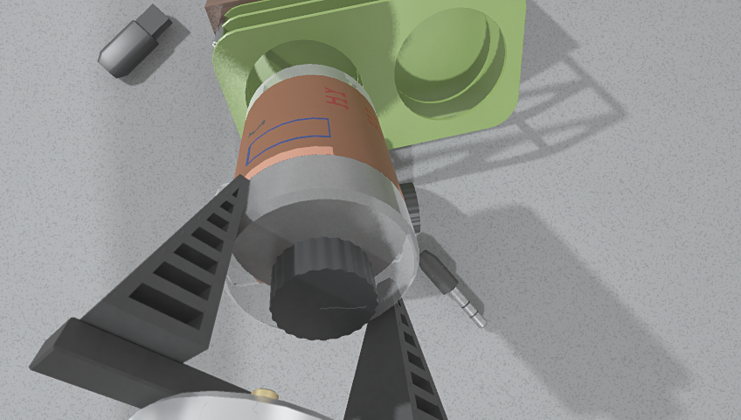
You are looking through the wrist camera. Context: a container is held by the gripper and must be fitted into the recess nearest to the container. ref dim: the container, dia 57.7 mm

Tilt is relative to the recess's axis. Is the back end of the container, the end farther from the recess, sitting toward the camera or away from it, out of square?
Toward the camera

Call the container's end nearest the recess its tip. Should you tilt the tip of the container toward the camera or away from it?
toward

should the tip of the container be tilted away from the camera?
no

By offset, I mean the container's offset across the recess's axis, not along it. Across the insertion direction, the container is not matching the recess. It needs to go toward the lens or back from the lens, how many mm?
Back from the lens, 2.0 mm.

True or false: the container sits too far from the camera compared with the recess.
False

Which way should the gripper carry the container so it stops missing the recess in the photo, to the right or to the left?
It should carry it to the left.

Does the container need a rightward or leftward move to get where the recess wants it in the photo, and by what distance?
Leftward, 1.4 mm

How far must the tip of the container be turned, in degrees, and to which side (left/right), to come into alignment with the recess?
1.9 degrees, left

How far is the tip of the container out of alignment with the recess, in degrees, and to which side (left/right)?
1.9 degrees, right
